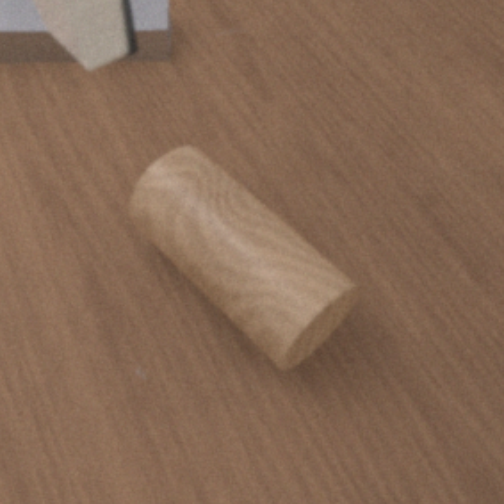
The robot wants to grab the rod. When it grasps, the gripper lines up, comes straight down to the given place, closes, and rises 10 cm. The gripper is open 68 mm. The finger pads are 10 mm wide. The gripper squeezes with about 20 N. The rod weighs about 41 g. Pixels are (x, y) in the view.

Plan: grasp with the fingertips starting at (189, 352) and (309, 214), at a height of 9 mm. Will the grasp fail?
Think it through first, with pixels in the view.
Way in: clear.
The fingers overlap it by 25 mm from their tips.
Width at the pads: 36 mm
Once gripped, the pads press on it about 10° from head-on.
Weight: about 41 g
Center of mass: (239, 254), 7 mm horizontally from the middle of where it's gripped
The pads can hold that.
Answer: No.
